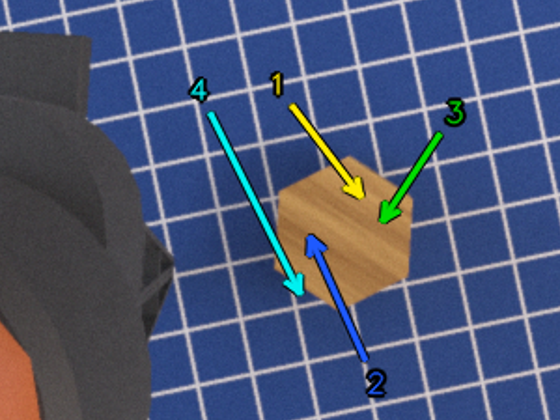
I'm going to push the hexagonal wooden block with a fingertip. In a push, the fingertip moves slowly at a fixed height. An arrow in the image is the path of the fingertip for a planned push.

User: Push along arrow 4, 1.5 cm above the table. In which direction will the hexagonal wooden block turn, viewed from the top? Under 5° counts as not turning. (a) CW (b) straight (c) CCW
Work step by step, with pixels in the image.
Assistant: The push goes from [210, 114] to [299, 292].
In the image, it goes mostly down.
The center of mass is at [345, 229].
The push's line passes left of the center of mass.
Pushing down, left of the center of mass, turns it counterclockwise.
Answer: c
